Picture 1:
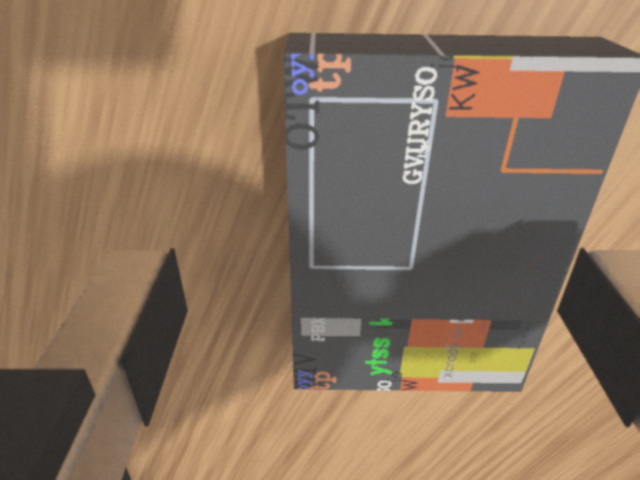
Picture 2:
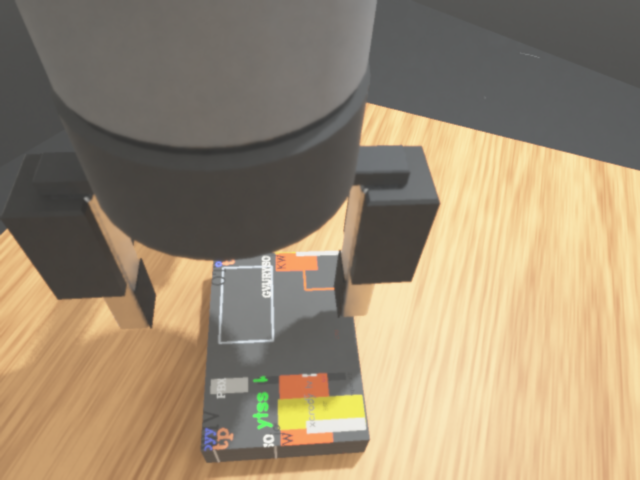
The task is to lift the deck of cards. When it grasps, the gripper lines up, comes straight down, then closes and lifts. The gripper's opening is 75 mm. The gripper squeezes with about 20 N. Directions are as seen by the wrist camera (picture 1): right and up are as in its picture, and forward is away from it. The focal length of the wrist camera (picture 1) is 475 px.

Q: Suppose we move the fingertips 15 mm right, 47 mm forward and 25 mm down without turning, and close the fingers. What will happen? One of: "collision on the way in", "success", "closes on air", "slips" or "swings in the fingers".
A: success

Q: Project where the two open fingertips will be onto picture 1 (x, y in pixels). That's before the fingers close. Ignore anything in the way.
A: (278, 350) and (533, 350)

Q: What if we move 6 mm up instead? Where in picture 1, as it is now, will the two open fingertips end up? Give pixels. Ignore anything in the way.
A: (181, 247) and (567, 247)

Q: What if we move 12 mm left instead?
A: (120, 280) and (505, 280)

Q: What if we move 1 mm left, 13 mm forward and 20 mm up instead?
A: (195, 183) and (533, 183)
